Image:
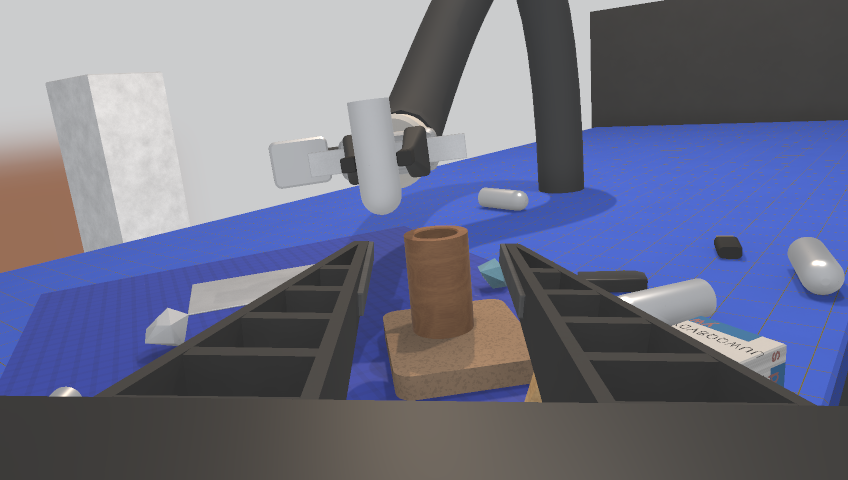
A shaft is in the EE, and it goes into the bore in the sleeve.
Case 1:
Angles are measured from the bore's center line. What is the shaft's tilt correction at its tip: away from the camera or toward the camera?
The tip needs 2.9° away from the camera.
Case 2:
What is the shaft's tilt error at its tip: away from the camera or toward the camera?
The tip is off by 2.9° toward the camera.
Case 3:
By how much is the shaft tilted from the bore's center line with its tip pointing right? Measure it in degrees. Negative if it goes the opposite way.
2.4
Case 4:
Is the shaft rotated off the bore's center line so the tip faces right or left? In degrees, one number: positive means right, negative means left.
2.4
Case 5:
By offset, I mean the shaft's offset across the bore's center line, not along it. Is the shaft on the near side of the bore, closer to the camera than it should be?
No
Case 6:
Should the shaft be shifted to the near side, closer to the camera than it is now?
Yes
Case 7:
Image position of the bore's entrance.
(435, 232)
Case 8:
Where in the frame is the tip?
(384, 214)
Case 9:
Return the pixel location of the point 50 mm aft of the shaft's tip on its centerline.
(370, 118)
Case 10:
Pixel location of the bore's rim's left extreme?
(413, 234)
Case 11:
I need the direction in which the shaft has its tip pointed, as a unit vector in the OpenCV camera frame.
[0.13, 0.97, 0.20]
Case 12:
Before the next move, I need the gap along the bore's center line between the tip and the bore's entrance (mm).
9 mm
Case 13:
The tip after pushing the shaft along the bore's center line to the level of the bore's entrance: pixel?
(385, 230)
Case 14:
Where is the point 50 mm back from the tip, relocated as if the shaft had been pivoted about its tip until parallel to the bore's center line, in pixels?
(374, 118)
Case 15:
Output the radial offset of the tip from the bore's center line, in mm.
30 mm
